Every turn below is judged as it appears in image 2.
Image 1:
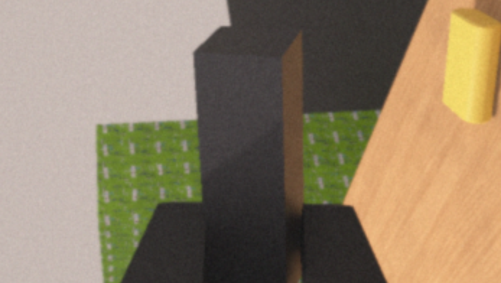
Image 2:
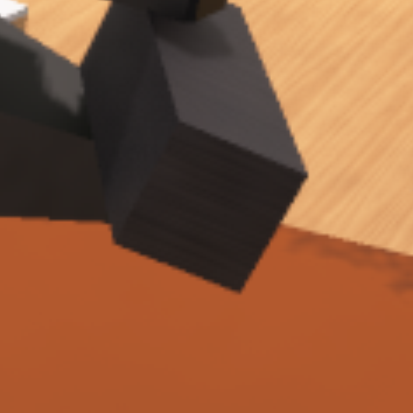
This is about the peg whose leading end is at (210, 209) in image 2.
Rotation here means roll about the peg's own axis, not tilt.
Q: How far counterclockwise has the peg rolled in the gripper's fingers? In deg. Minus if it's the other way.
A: -15
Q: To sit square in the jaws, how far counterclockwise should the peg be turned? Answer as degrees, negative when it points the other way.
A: +15
